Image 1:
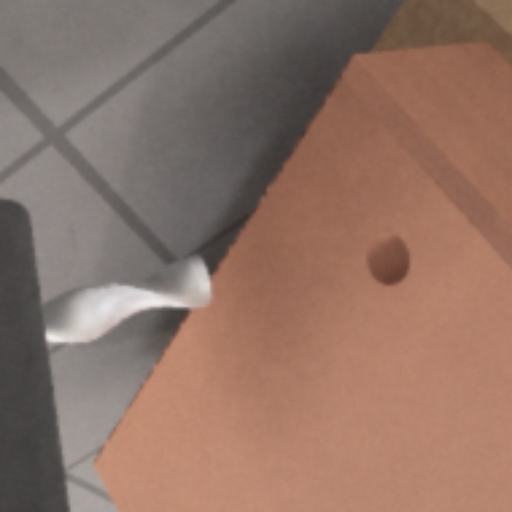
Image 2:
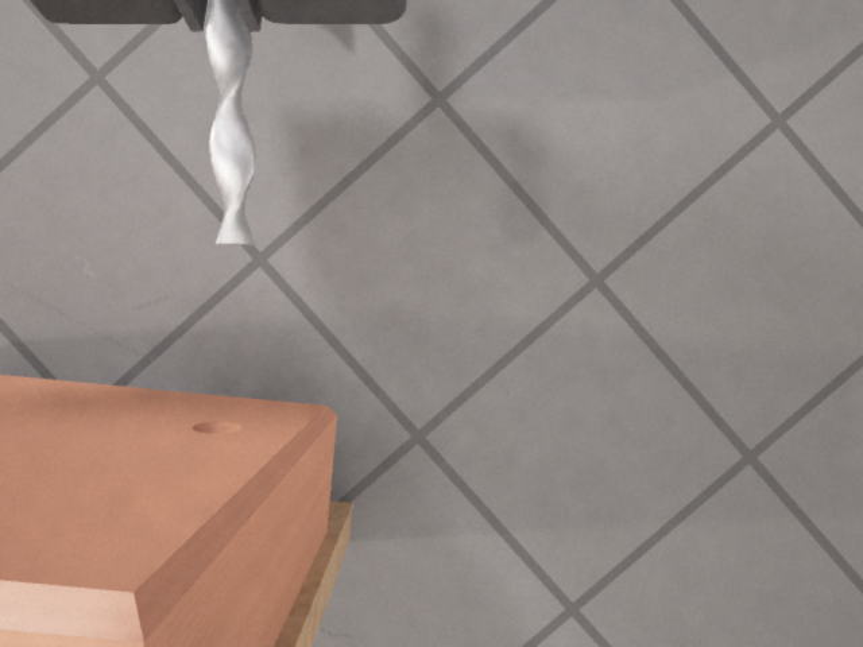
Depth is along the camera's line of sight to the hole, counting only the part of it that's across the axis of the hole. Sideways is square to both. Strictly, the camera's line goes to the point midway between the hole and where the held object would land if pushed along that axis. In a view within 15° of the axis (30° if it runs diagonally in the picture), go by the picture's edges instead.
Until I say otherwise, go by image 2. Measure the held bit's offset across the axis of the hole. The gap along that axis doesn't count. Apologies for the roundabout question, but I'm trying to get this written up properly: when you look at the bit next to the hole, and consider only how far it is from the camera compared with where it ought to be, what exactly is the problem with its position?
It's too far from the camera
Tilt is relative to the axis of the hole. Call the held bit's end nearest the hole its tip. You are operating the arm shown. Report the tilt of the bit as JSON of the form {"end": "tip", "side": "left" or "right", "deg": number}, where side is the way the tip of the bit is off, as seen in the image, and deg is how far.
{"end": "tip", "side": "right", "deg": 6}
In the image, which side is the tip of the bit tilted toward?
Right
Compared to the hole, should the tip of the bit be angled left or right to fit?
Left.
